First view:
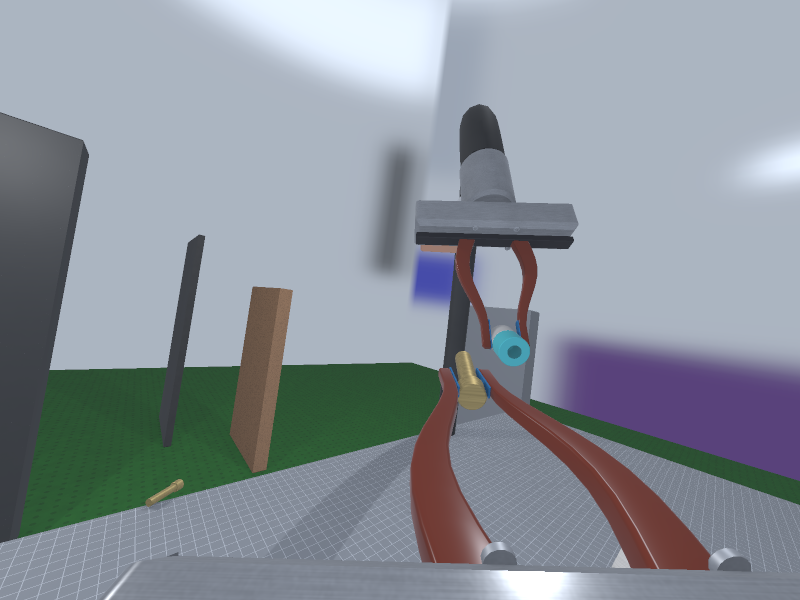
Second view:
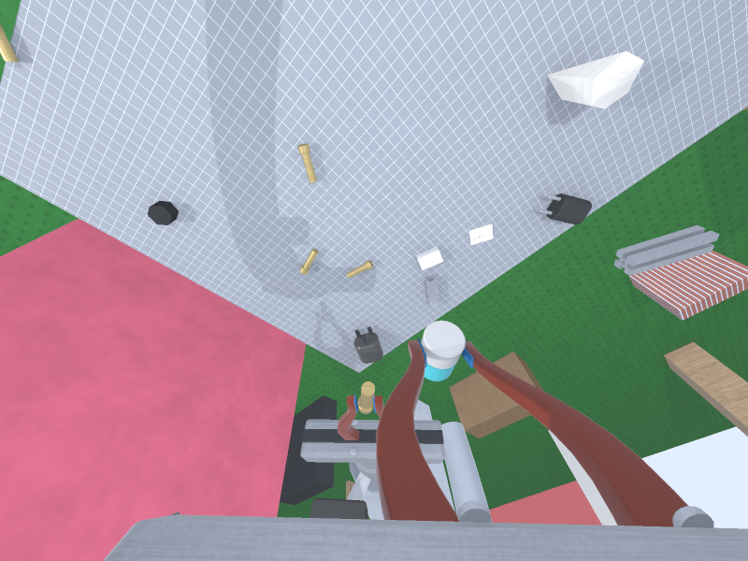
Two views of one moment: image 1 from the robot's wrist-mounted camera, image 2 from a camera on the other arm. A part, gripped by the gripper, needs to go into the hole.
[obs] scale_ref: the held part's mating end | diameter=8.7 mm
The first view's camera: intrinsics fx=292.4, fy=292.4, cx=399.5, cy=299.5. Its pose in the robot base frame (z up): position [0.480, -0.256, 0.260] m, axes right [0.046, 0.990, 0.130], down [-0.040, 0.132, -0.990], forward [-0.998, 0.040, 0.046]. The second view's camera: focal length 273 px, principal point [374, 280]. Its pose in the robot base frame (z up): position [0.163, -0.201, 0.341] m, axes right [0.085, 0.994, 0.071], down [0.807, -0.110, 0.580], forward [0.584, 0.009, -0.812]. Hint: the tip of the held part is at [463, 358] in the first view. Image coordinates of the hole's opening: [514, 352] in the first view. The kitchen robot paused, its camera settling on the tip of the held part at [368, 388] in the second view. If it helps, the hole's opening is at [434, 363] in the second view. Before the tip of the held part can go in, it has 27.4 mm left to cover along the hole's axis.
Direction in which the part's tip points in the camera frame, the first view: [0.11, -0.22, 0.97]
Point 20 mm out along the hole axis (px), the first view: [526, 364]
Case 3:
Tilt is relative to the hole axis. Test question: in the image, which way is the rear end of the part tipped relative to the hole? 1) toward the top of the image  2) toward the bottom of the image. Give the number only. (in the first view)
2
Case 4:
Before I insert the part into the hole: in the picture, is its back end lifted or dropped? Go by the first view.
Dropped
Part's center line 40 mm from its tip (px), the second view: [365, 405]
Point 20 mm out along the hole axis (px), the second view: [428, 377]
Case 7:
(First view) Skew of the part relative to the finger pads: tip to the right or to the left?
Right
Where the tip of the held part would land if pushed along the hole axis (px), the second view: [367, 371]
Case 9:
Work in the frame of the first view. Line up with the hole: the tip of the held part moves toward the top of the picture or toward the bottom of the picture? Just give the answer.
Down
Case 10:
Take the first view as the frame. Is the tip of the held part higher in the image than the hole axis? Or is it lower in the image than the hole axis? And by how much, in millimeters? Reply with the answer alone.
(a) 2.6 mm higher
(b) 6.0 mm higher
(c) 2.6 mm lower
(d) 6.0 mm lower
b
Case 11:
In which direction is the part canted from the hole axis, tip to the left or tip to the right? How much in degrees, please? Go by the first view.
Right, 3.6 deg
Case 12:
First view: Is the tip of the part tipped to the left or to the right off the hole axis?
Right
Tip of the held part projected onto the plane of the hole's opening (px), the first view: [456, 342]
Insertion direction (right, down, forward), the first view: [0.05, -0.18, 0.98]
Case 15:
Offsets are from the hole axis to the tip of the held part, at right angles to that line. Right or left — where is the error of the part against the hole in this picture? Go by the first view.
Left
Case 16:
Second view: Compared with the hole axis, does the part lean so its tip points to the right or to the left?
Right
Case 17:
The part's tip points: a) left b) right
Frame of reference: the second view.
b
